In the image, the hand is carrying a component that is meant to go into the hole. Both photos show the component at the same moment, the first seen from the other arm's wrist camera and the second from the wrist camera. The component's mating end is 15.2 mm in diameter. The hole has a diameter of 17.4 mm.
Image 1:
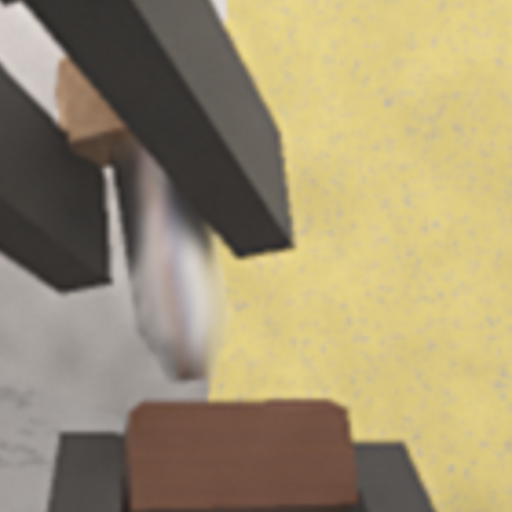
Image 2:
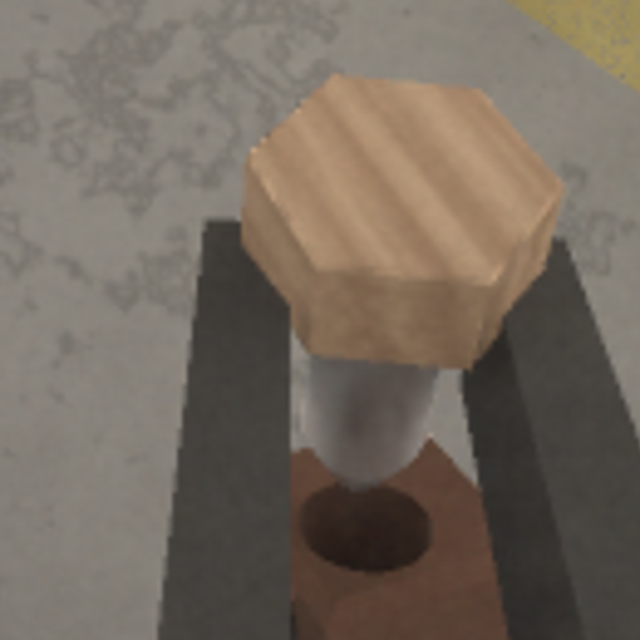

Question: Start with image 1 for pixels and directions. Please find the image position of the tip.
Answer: [192, 380]
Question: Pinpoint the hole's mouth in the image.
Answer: [201, 421]
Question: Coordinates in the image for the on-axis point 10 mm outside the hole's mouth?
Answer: [197, 360]
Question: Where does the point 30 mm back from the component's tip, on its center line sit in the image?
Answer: [162, 197]
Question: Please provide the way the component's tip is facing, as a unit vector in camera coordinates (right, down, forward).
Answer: [0.16, 0.98, -0.08]
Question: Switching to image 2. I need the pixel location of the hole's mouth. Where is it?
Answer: [365, 524]
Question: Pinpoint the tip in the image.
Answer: [357, 465]
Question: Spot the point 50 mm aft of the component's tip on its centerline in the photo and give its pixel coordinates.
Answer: [403, 184]
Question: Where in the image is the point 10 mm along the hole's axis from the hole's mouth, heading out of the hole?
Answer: [371, 458]
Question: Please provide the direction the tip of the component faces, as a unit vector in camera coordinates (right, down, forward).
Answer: [-0.06, 0.78, 0.63]
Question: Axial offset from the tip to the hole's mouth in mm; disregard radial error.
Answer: 7.5 mm
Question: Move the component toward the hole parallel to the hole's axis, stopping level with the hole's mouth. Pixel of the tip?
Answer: [352, 514]
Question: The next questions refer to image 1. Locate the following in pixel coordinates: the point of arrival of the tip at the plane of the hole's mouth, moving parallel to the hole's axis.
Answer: [195, 425]
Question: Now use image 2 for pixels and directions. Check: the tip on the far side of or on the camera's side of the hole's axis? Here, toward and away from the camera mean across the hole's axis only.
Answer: far side
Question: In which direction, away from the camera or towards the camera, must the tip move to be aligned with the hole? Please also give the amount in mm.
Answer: towards, 1.6 mm
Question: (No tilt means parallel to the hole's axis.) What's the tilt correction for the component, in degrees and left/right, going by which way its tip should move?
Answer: 3° right
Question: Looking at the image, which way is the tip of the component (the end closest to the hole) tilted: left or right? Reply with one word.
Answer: left
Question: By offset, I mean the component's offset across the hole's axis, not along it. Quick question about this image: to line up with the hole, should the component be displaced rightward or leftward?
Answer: It should be displaced rightward.
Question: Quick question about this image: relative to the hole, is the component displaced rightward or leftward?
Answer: It's displaced leftward.
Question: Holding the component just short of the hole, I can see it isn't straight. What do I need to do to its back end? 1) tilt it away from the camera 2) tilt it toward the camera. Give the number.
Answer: 1
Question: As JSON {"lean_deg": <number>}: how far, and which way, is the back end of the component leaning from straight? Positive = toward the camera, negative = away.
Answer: {"lean_deg": 20}
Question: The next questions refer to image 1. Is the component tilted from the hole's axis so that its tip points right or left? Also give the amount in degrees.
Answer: right, 6°
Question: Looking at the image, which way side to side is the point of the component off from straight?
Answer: Right
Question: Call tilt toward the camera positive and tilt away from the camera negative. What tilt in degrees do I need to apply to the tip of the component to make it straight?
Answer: +20°
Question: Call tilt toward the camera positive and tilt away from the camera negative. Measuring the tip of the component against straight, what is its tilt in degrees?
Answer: -20°
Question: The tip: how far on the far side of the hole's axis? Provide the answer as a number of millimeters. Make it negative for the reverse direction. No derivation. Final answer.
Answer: 2.2
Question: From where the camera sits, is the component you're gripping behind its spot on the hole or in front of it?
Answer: Behind
